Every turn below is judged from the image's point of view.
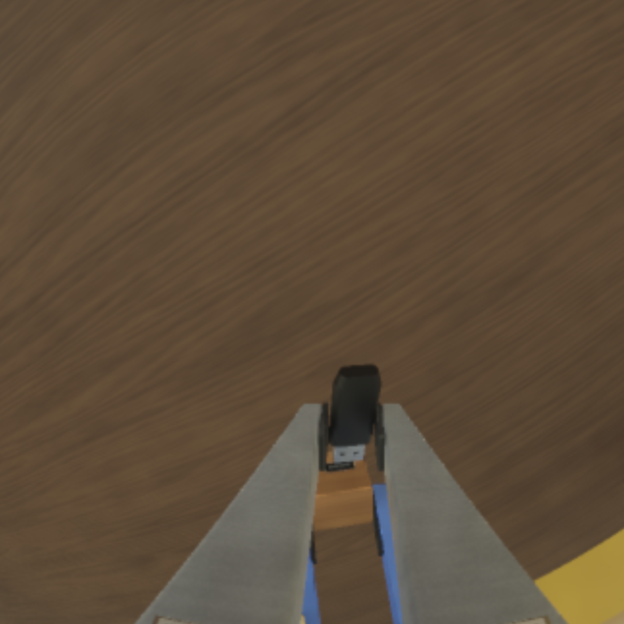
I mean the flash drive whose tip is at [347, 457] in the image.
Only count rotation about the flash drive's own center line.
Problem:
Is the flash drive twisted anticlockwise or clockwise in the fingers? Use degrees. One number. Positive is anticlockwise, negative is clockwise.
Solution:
11

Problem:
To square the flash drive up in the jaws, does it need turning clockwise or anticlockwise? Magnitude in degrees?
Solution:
Clockwise, 11°
